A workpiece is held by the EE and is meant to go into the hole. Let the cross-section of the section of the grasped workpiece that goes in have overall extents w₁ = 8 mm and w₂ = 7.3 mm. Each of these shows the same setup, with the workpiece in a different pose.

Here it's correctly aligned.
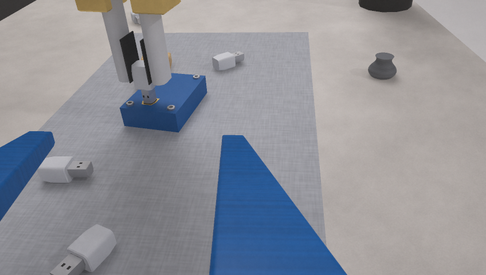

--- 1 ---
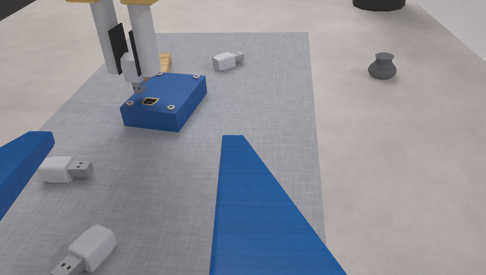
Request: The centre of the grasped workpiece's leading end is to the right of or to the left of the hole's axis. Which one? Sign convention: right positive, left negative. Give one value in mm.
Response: -5.2
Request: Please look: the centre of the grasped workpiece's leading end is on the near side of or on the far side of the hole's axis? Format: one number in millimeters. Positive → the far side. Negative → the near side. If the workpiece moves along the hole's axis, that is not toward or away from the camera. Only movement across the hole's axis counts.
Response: 8.3
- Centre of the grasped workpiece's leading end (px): (140,91)
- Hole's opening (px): (149,101)
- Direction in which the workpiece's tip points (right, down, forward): [0.04, 0.73, 0.68]

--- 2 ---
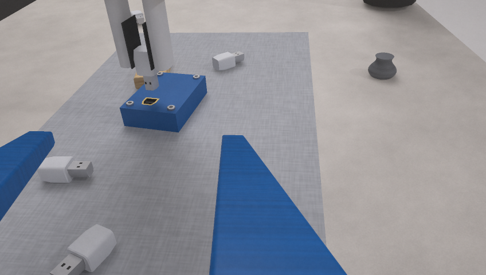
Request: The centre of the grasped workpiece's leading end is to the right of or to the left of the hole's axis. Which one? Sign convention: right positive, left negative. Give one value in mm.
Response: 3.4
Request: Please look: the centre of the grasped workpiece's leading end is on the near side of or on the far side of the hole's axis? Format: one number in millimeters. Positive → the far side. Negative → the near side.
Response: -2.0
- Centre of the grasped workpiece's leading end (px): (151,88)
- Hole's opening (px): (149,101)
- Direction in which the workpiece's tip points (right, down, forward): [0.04, 0.82, 0.57]

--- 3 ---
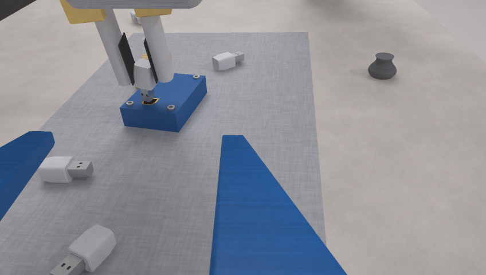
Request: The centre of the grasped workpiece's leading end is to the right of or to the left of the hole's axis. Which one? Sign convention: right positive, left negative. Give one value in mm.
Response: -1.2
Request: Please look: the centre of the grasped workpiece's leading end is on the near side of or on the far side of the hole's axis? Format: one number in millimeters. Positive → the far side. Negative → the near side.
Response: 0.8
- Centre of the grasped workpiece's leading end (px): (147,98)
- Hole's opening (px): (149,101)
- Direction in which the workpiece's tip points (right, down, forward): [-0.10, 0.75, 0.66]

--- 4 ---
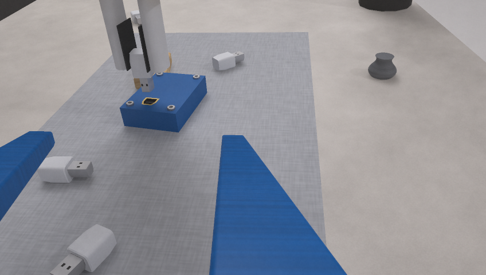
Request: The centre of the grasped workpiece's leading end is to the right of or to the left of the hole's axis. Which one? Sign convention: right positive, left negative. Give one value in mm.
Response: 0.3
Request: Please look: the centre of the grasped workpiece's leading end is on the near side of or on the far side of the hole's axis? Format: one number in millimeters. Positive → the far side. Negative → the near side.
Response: 1.4
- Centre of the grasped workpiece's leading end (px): (147,89)
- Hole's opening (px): (149,101)
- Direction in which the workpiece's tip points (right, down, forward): [0.05, 0.82, 0.57]

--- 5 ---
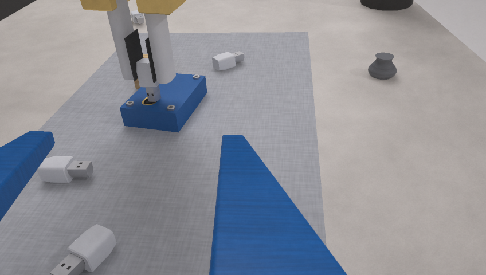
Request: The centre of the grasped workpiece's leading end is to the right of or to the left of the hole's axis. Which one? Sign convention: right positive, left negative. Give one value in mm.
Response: 3.3
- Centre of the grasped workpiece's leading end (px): (154,99)
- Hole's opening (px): (149,101)
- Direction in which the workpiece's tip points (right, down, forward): [0.07, 0.87, 0.48]

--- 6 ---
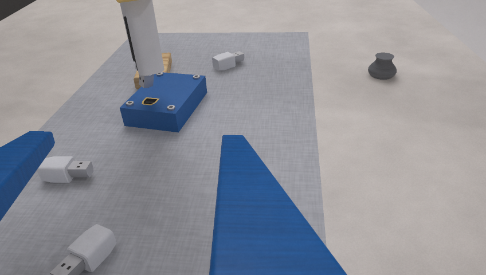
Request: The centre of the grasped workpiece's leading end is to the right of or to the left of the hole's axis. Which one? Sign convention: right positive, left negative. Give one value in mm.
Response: -0.6
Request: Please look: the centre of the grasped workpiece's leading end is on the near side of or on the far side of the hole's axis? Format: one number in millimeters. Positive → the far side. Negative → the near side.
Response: 2.5
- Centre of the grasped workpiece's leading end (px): (145,85)
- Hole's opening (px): (149,101)
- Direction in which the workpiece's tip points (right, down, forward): [-0.22, 0.75, 0.62]

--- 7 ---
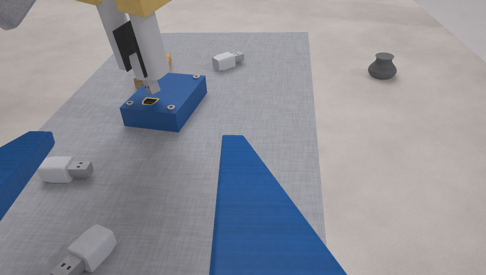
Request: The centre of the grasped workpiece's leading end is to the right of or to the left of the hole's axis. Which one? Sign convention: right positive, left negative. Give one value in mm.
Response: 4.1
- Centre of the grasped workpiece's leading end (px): (153,92)
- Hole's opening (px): (149,101)
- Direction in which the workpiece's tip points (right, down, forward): [0.26, 0.86, 0.44]
